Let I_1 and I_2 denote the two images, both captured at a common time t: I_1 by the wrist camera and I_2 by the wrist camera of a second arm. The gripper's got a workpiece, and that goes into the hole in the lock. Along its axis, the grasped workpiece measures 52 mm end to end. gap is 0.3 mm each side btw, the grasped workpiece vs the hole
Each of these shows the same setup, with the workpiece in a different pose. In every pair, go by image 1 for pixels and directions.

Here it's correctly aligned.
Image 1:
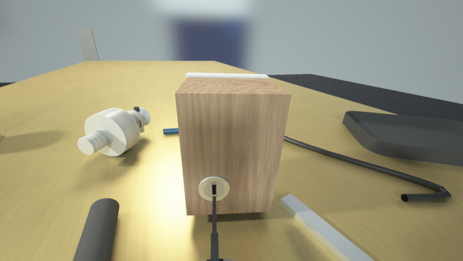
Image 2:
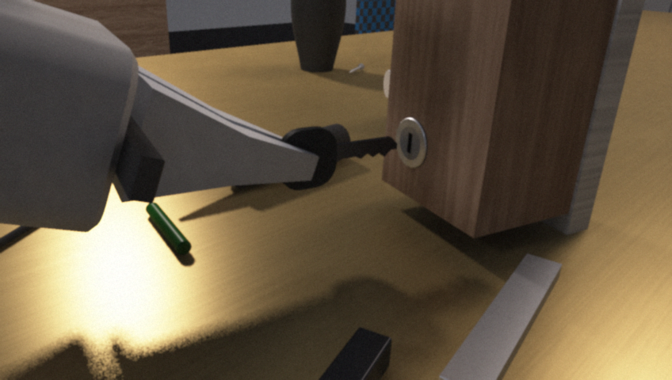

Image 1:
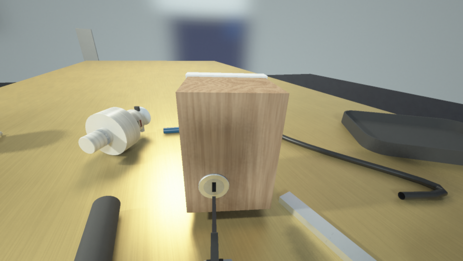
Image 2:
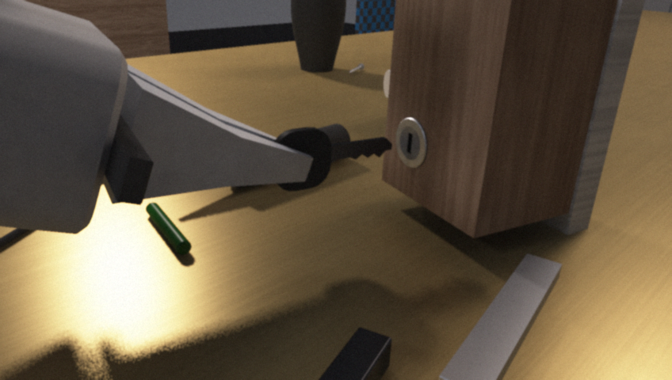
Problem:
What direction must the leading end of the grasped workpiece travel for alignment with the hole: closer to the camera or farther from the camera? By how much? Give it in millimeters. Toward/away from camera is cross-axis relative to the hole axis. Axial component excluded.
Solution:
0 mm
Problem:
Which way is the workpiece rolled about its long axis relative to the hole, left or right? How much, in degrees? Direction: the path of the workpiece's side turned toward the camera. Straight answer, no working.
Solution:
0 degrees
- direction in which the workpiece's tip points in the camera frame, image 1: [-0.09, -0.42, 0.90]
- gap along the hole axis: 10 mm

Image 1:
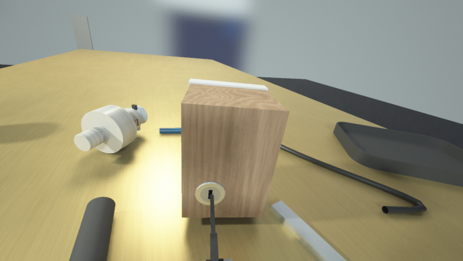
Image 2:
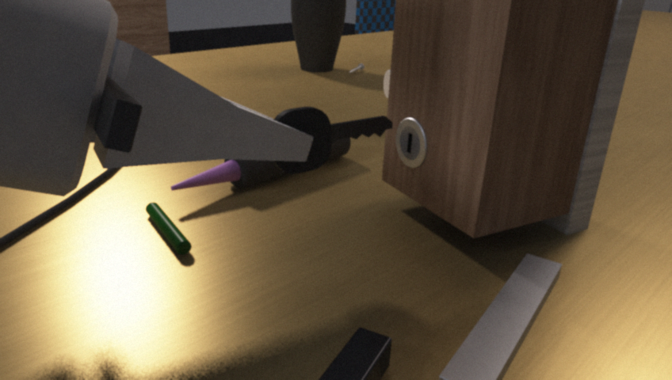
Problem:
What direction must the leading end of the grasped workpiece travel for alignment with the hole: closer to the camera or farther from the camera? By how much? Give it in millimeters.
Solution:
9 mm farther
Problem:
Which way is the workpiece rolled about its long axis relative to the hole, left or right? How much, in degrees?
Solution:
4 degrees left
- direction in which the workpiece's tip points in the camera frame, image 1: [-0.12, -0.46, 0.88]
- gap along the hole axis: 11 mm
